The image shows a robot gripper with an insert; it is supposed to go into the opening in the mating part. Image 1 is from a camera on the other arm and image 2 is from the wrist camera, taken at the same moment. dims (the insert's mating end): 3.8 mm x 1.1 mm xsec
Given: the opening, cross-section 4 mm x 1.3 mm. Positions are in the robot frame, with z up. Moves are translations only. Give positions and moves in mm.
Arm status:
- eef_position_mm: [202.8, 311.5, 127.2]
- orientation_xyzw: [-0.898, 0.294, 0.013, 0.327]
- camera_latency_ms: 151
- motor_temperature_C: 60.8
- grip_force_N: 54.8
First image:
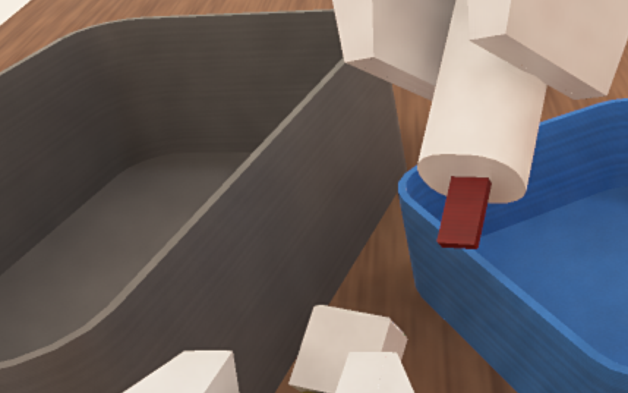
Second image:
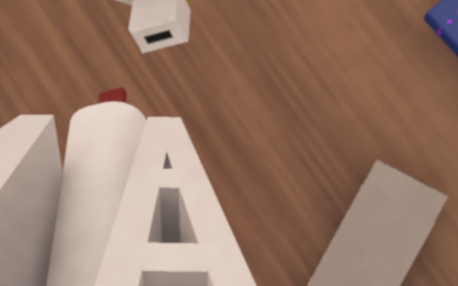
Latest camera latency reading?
151 ms
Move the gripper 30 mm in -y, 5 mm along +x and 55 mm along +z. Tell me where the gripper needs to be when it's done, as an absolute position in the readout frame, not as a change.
[207.8, 281.5, 182.2]
